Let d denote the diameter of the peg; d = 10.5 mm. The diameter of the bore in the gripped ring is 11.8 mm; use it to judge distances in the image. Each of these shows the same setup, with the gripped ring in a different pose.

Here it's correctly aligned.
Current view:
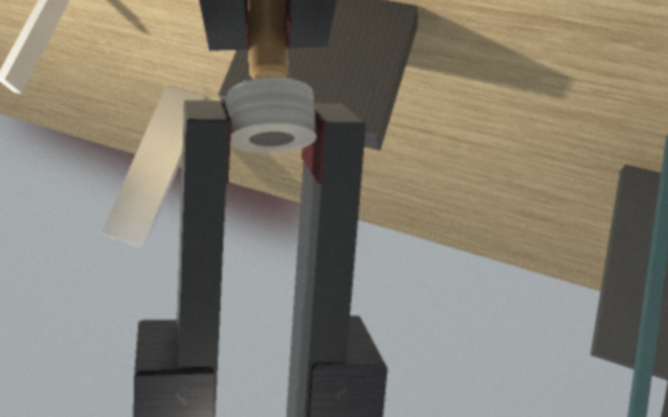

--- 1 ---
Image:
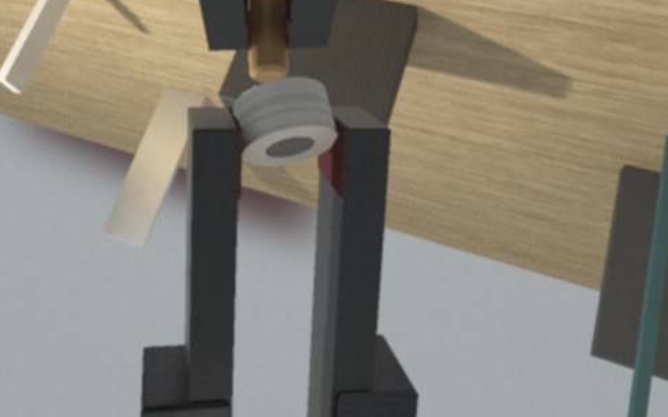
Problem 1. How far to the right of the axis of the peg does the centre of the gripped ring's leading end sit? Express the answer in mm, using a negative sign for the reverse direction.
2

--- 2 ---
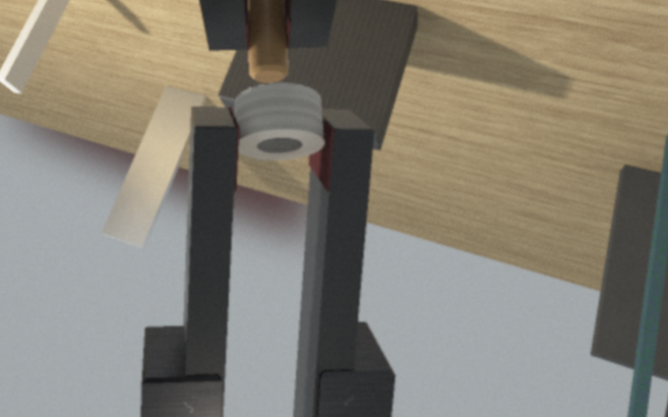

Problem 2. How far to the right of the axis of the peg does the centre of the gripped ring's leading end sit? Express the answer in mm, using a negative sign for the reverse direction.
2

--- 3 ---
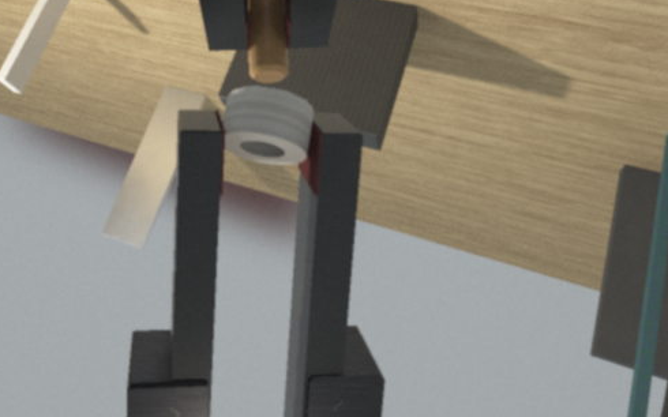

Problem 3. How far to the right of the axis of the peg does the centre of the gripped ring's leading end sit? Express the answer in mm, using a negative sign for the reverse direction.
0

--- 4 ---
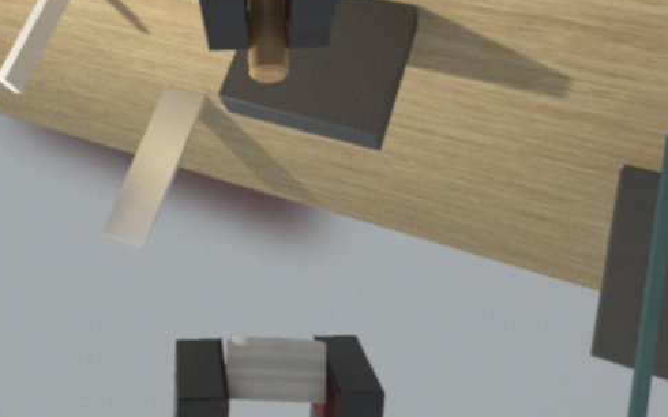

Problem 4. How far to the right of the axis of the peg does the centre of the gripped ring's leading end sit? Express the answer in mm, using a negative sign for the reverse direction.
-1

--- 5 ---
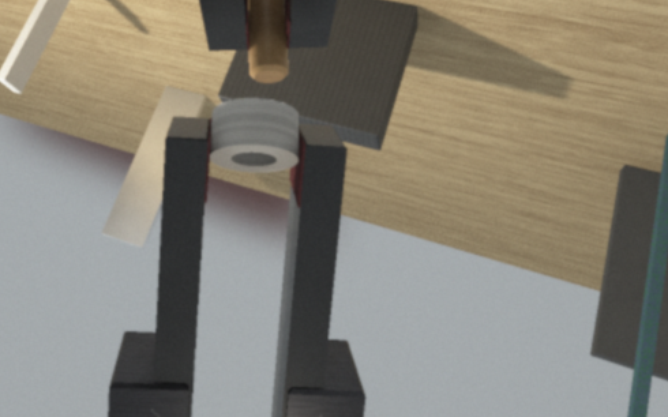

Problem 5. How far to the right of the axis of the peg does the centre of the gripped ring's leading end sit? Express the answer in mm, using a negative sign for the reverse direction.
-4

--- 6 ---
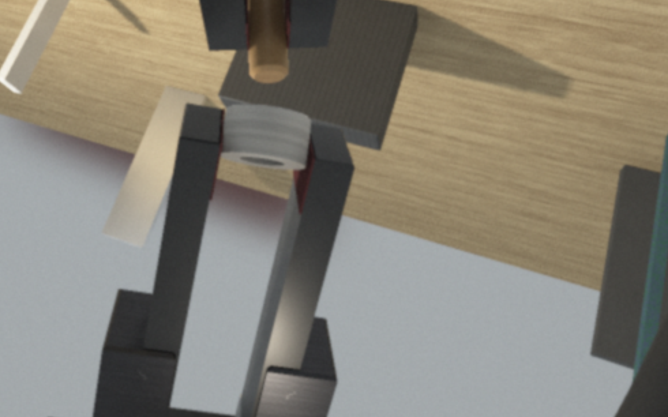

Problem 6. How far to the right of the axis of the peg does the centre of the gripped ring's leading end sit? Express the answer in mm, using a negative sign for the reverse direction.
-1

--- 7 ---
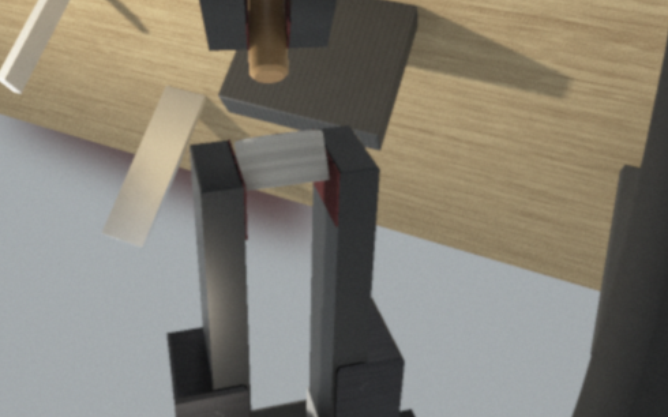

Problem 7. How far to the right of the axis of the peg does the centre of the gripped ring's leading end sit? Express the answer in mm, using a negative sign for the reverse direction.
2
